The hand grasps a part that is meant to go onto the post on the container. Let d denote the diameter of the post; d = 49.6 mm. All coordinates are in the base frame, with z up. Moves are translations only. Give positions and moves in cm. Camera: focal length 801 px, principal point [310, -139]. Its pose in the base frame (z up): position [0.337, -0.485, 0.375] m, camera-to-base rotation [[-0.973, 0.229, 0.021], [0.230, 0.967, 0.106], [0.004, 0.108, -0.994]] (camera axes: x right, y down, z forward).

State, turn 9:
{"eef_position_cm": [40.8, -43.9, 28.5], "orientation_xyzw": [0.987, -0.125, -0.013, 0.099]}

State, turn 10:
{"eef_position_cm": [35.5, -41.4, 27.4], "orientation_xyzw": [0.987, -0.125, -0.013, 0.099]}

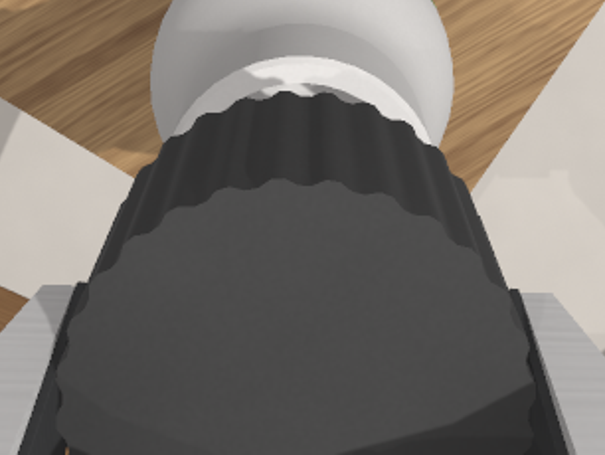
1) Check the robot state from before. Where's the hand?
[35.5, -41.4, 27.4]
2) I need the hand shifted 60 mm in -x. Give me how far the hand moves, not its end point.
[-6.0, 0.0, 0.0]
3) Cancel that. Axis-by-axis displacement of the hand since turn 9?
[-5.3, 2.5, -1.1]
